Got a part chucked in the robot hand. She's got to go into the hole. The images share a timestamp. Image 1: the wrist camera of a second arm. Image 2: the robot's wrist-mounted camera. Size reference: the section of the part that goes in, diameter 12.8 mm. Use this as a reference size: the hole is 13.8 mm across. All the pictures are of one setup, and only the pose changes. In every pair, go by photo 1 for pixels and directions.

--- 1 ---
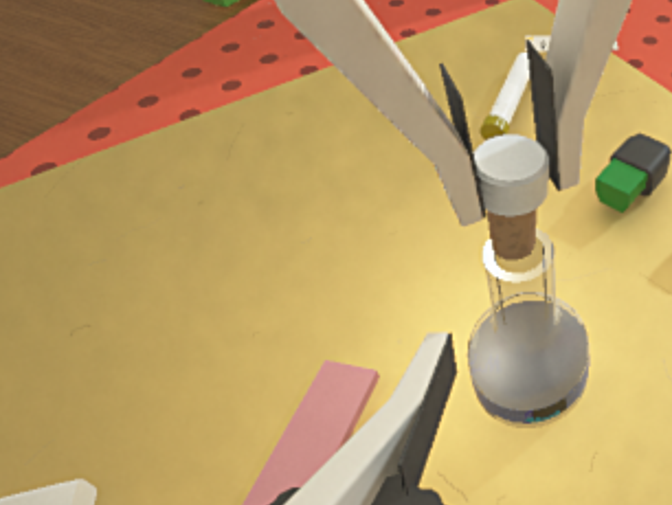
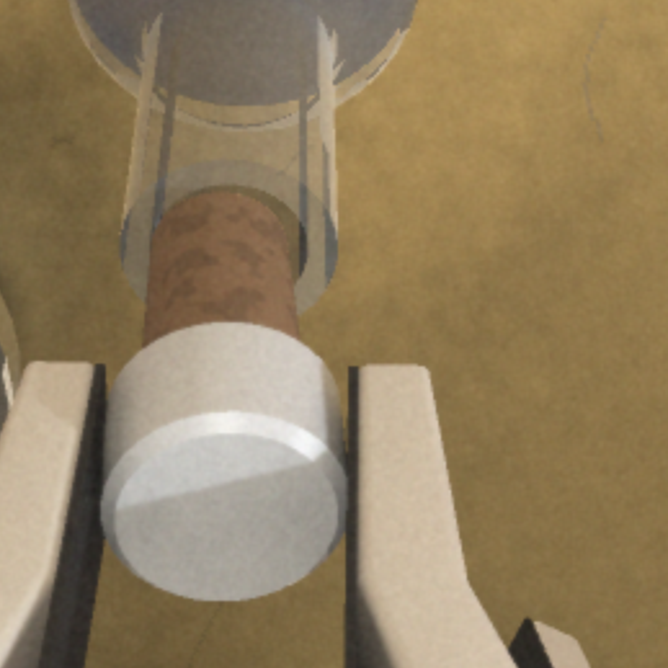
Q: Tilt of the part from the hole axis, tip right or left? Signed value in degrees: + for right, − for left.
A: -3

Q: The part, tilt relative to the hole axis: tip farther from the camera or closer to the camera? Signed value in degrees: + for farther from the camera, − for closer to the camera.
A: -1

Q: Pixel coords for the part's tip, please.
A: (513, 243)

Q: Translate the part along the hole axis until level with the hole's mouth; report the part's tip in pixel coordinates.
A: (513, 248)

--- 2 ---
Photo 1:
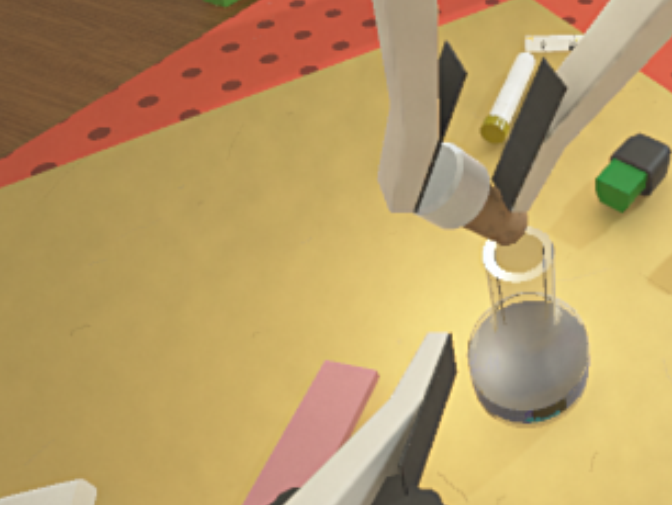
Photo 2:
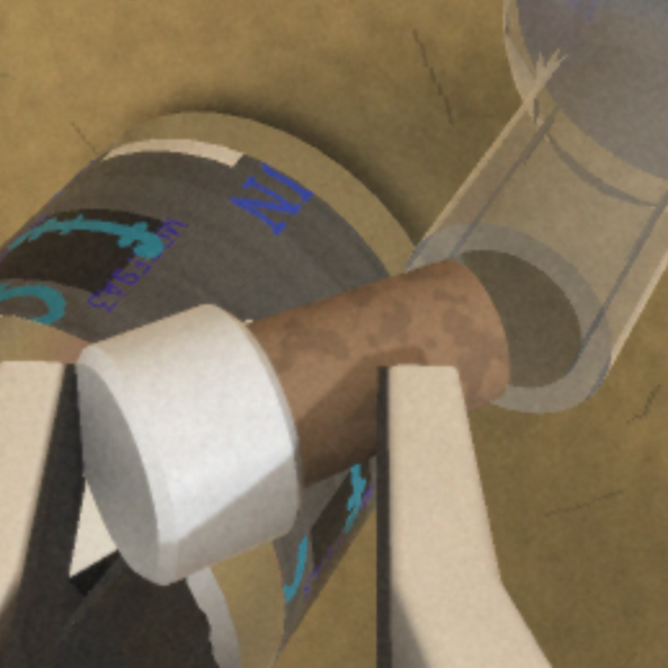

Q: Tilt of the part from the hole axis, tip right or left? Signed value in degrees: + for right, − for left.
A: 32

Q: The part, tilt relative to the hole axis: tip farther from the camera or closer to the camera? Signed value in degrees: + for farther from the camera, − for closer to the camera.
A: 11

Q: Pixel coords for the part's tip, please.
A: (509, 225)

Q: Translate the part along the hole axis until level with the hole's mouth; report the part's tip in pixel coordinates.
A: (511, 242)

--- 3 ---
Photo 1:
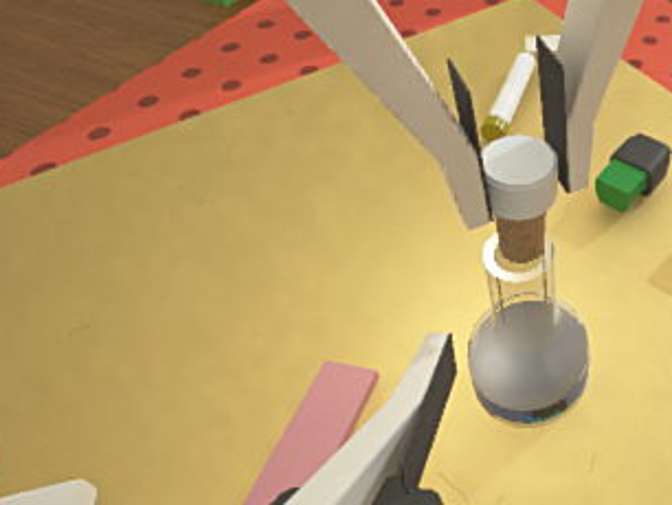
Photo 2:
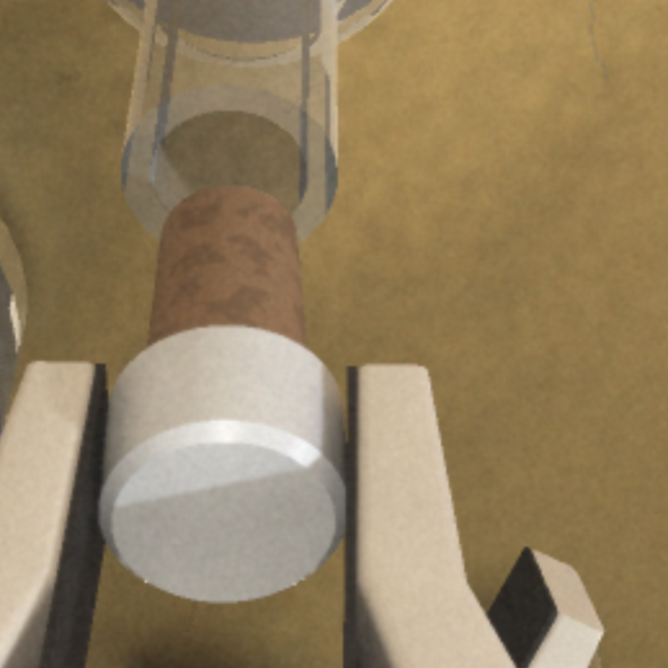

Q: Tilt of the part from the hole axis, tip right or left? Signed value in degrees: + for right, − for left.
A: -2

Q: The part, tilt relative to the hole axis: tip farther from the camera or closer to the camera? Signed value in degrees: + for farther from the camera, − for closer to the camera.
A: 1

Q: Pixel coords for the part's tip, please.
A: (521, 245)

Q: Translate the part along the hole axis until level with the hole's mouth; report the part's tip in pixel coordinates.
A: (523, 258)

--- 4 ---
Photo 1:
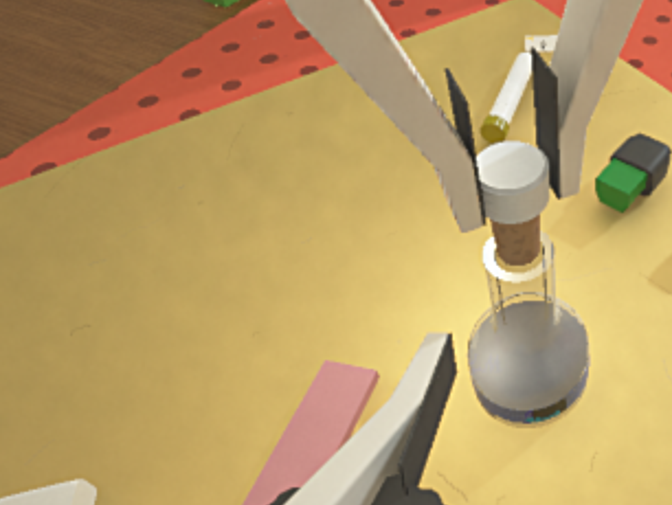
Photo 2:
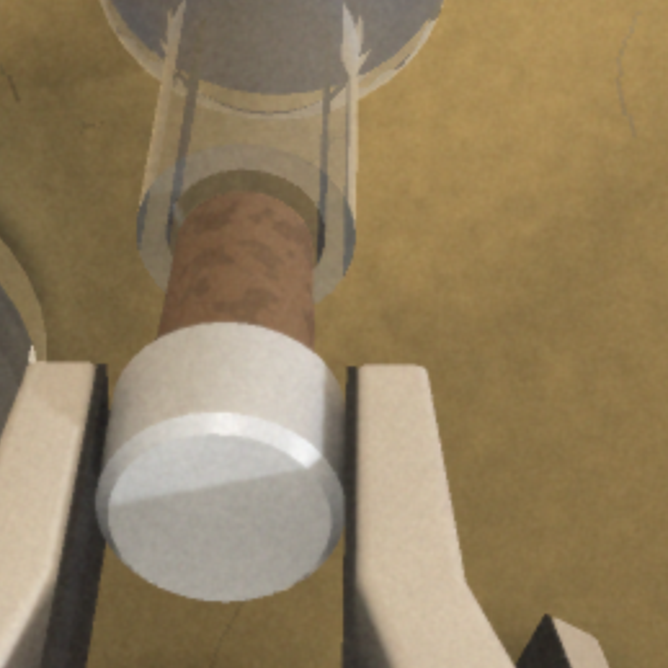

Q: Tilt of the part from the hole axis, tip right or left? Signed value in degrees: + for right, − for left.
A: 0

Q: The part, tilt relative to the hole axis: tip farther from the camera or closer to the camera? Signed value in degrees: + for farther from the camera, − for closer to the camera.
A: 0

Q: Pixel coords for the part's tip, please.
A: (518, 248)

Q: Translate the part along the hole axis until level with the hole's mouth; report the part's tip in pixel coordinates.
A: (518, 252)

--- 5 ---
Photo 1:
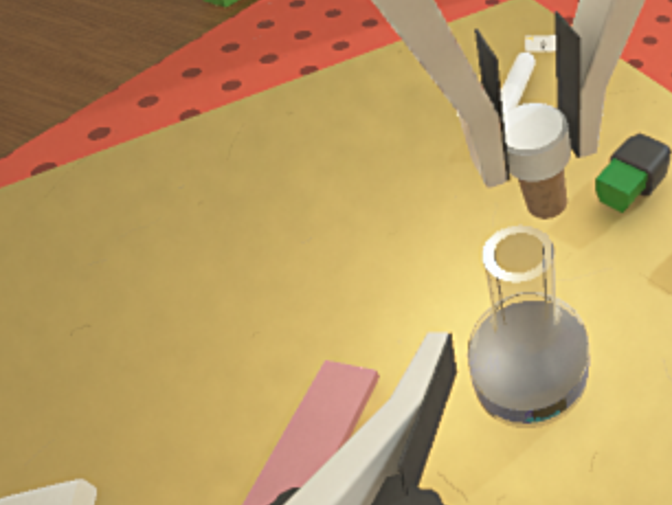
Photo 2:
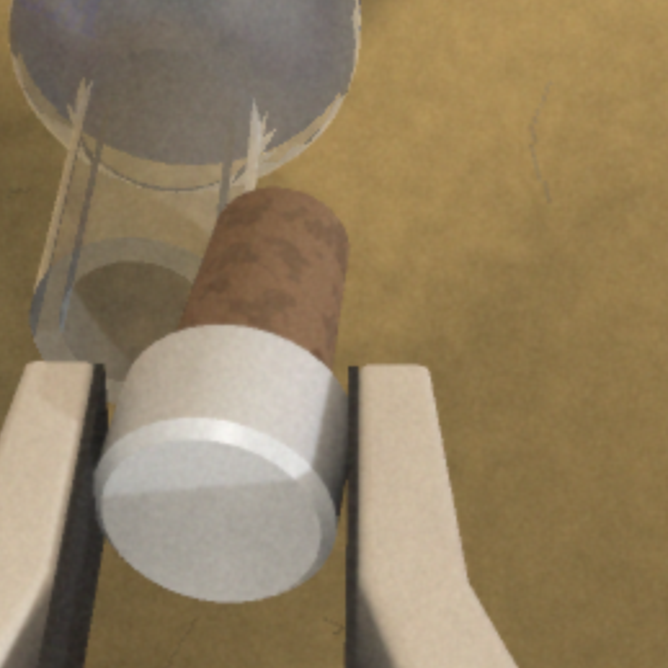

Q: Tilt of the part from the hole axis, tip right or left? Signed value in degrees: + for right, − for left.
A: 6

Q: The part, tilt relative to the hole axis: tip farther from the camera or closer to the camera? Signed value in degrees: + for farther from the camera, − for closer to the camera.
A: 4

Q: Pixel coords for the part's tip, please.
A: (547, 202)

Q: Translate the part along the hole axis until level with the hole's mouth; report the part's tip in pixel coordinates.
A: (547, 208)

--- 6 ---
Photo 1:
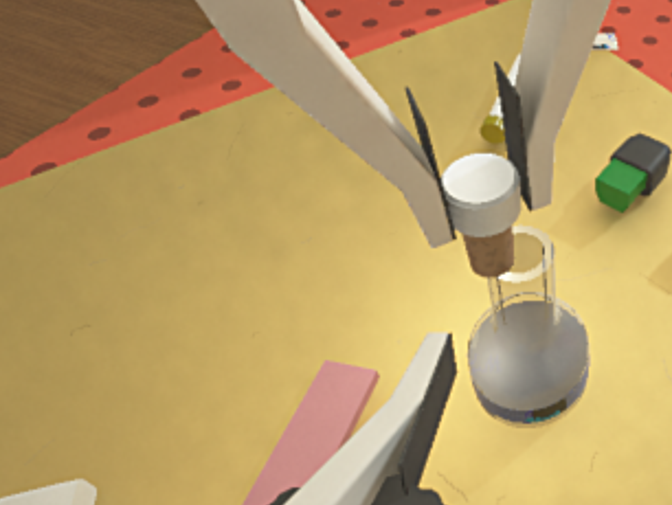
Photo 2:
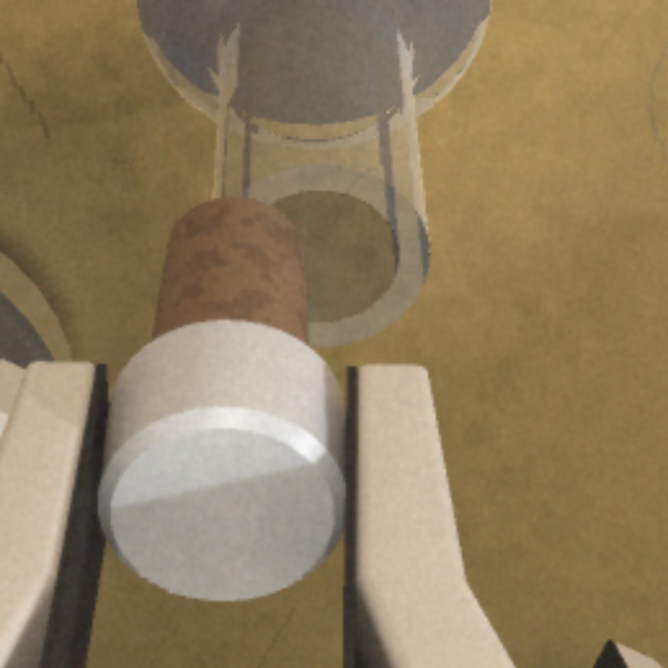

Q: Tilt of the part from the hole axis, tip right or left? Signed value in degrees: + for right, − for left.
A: 0

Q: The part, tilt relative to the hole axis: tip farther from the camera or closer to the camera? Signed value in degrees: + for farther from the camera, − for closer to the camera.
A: 0

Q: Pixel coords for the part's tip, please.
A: (492, 260)

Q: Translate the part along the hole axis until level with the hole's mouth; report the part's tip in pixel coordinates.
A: (492, 260)
